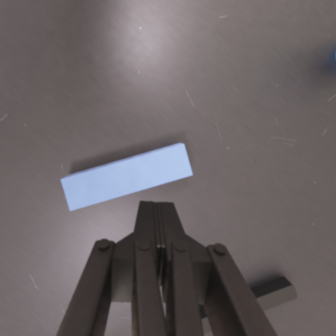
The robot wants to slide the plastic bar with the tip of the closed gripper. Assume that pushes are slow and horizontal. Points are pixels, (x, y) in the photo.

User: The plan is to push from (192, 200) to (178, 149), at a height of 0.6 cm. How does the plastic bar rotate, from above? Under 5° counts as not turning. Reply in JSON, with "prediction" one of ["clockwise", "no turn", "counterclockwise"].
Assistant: {"prediction": "counterclockwise"}
